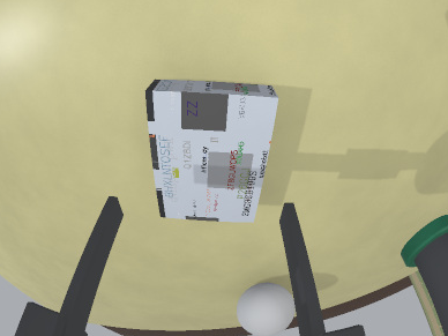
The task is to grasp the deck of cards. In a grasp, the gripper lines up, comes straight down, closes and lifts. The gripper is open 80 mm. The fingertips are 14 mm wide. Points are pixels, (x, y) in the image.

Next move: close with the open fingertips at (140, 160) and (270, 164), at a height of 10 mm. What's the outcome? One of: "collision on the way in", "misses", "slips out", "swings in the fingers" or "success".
success
